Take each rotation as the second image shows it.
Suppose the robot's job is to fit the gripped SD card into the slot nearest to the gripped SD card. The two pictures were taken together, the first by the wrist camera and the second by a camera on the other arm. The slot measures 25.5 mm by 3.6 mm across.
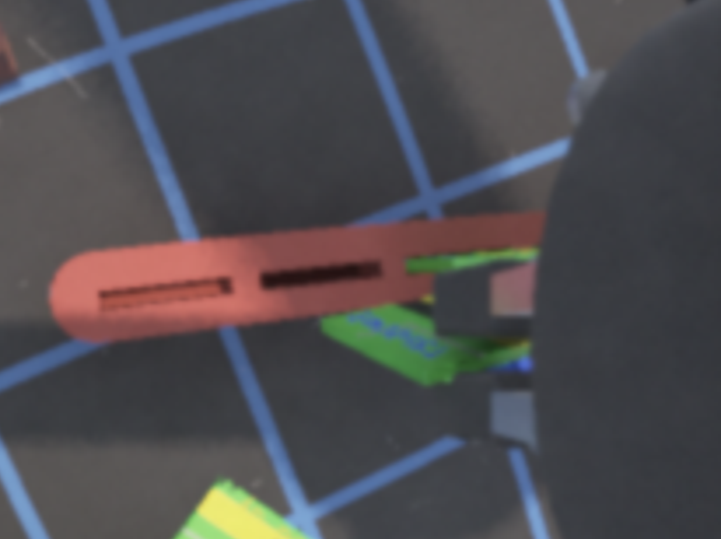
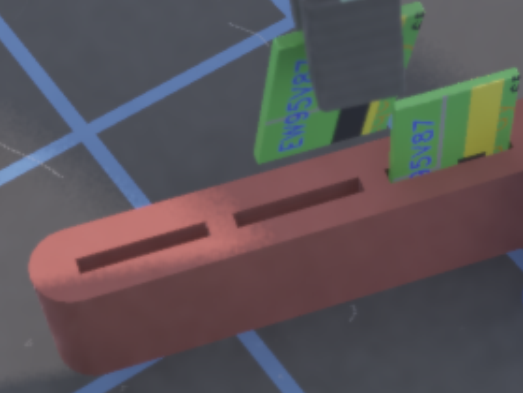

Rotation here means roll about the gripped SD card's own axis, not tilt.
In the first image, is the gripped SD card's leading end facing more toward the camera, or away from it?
Away
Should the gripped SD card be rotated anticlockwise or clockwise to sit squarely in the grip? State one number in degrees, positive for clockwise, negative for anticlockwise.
12.1
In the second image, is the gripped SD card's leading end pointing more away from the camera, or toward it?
Away
